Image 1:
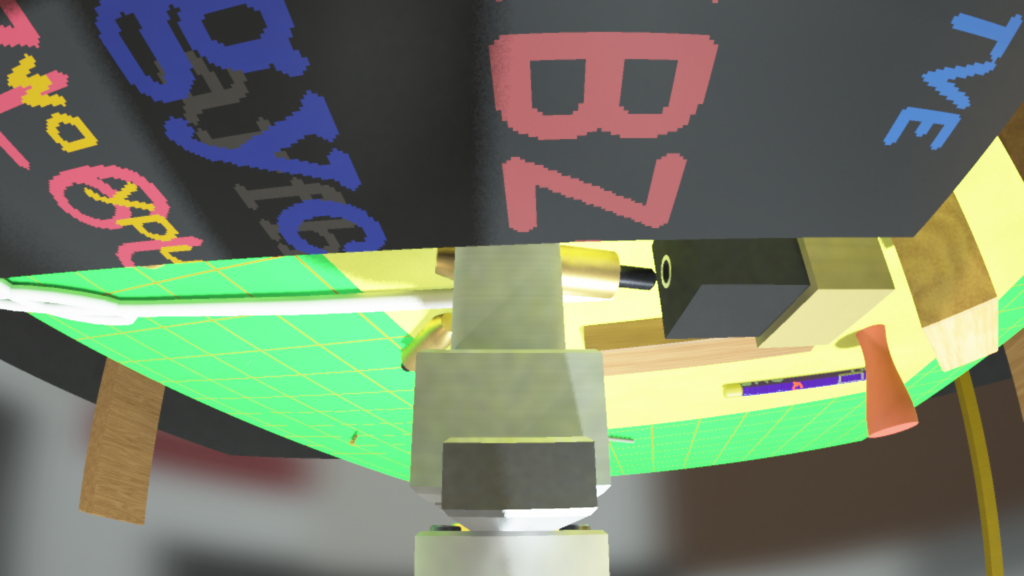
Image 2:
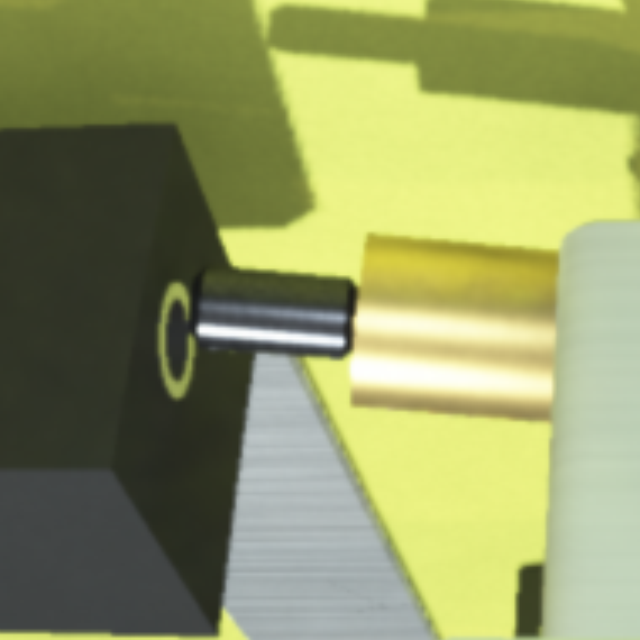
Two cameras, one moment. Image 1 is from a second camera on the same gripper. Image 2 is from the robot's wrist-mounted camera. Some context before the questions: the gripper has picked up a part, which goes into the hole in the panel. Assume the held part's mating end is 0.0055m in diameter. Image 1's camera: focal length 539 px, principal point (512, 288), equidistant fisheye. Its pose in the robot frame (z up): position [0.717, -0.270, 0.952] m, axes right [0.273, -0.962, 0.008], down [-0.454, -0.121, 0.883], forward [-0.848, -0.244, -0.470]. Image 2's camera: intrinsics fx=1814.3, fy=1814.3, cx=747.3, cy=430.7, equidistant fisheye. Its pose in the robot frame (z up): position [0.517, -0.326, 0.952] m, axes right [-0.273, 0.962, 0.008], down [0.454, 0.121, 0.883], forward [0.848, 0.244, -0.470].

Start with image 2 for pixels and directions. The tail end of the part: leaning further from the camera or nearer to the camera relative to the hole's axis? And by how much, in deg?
further, 9°
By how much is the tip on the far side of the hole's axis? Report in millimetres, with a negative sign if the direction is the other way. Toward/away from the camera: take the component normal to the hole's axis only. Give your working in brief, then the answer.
Image 2: tip at (192, 305), hole at (176, 340)
Image 1: tip at (652, 279), hole at (666, 271)
Let g be the gap along the axis, d the offset away from image 2's camera, and s the offset downward in image 2
s ≈ -2.3 mm
In image 2 it looks 1.1 mm out along the axis: 0.96 g + 0.29 d = 1.1
In image 1 it looks 2.0 mm across the axis (down is positive): -0.88 d + 0.48 s = 2.0
Solving: g = 2.2 mm, d = -3.5 mm
Answer: -3.5
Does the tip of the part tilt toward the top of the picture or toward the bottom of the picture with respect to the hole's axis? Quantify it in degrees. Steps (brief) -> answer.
Tip at (192, 305)
20 mm back along its center line: (495, 331)
If it were straight, that would be at (494, 302)
The difference has a component of 28.6 px toward the bottom of the picture
At about 15.49 px/mm, that's 28.6 / 15.49 = 1.8 mm
Its tail end leans asin(1.8 / 20) = 5° that way, so its tip points toward the top of the picture
Answer: up, 5°
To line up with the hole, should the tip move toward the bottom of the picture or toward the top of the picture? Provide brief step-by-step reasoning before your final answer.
Tip at (192, 305), hole at (176, 340)
Gap along the axis ≈ 2.2 mm
Pushed straight in, it lands at (161, 305)
Its miss has a component of 34.5 px toward the top of the picture
Scale that way ≈ 15.1 px/mm
Offset = 34.5 / 15.1 = 2.3 mm
Answer: down
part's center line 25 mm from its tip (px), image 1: (553, 269)
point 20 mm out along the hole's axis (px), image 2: (468, 338)
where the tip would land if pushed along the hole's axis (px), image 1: (661, 279)
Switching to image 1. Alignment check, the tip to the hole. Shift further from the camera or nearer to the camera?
nearer
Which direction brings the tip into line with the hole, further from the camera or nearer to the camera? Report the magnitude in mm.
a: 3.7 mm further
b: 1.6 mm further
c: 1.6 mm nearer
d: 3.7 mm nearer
d
